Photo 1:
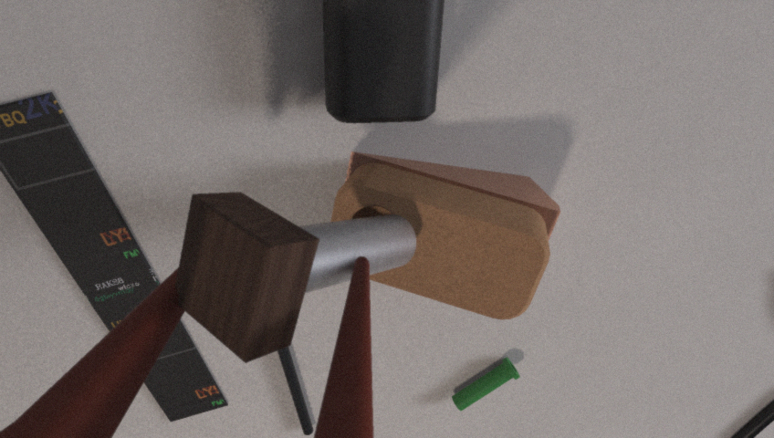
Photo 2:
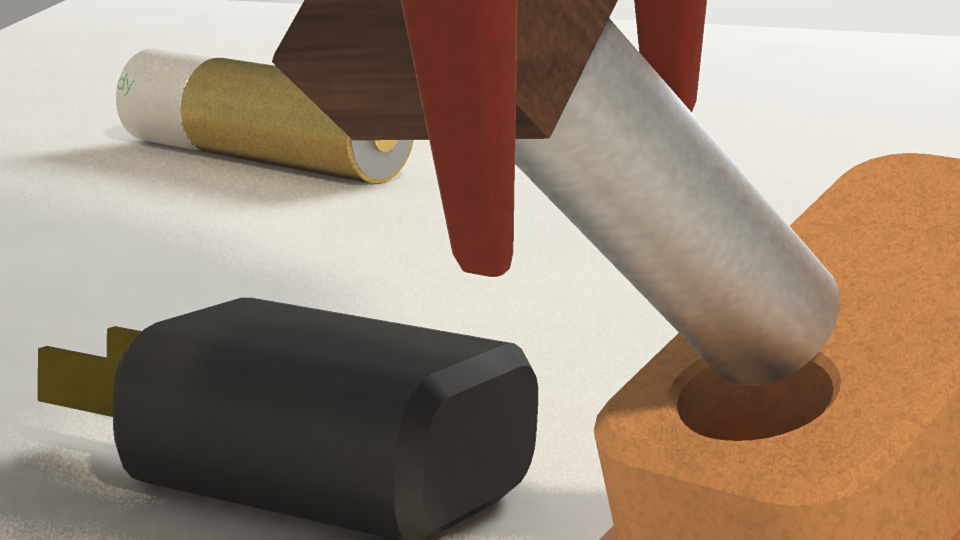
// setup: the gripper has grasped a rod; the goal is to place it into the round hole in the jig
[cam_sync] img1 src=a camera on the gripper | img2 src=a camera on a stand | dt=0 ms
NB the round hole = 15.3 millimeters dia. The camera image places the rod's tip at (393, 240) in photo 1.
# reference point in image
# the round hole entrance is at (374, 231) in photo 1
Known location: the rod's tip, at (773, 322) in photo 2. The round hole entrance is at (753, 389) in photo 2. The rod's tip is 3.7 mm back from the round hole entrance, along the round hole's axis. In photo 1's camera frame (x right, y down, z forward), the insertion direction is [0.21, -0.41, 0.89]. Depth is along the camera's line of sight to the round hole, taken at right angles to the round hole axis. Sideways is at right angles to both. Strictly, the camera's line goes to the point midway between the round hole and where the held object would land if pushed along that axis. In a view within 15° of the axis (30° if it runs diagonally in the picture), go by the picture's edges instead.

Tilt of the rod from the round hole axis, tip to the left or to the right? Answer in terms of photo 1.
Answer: Right
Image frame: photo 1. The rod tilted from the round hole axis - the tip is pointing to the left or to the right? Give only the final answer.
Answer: Right
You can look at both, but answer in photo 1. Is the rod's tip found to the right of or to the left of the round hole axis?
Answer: Right
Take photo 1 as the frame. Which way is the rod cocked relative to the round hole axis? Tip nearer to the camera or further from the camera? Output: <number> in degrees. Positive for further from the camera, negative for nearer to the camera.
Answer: +5
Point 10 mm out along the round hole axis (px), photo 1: (365, 247)
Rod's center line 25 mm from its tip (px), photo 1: (334, 252)
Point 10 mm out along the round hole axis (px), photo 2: (738, 303)
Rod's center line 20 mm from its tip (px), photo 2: (667, 206)
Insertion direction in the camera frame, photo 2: [0.20, 0.85, 0.49]
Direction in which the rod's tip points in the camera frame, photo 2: [0.58, 0.55, 0.60]
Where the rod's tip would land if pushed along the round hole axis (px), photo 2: (778, 353)
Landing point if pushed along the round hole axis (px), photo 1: (396, 235)
